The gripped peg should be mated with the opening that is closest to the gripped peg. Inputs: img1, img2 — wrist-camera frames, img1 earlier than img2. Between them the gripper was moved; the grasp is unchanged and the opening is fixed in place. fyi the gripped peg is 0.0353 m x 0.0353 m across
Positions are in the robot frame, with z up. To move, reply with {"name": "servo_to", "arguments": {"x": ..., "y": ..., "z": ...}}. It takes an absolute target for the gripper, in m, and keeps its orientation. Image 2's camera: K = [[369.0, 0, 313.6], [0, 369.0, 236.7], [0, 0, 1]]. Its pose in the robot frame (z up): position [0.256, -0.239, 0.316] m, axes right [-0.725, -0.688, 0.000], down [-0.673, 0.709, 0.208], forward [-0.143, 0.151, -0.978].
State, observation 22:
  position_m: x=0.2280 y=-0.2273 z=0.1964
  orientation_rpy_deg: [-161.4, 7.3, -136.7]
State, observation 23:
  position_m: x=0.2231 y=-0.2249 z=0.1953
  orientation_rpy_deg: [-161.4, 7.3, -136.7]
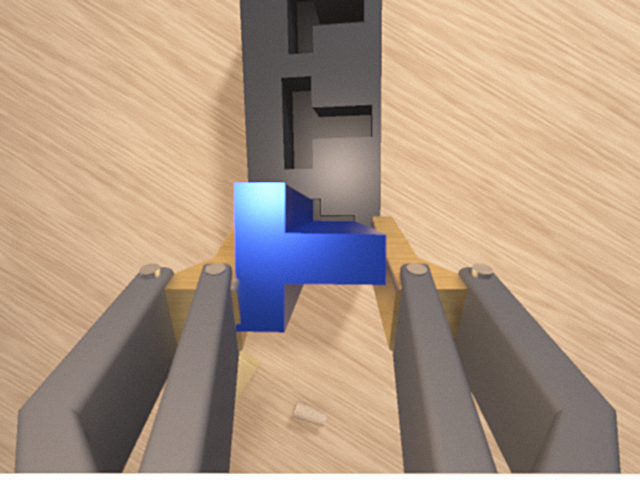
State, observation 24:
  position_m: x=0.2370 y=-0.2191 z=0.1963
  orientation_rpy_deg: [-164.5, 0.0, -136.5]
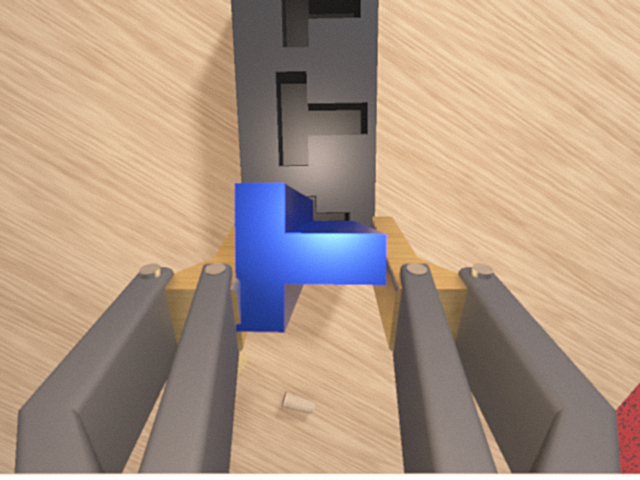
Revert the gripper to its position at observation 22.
{"name": "servo_to", "arguments": {"x": 0.2280, "y": -0.2273, "z": 0.1964}}
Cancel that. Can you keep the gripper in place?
{"name": "servo_to", "arguments": {"x": 0.2370, "y": -0.2191, "z": 0.1963}}
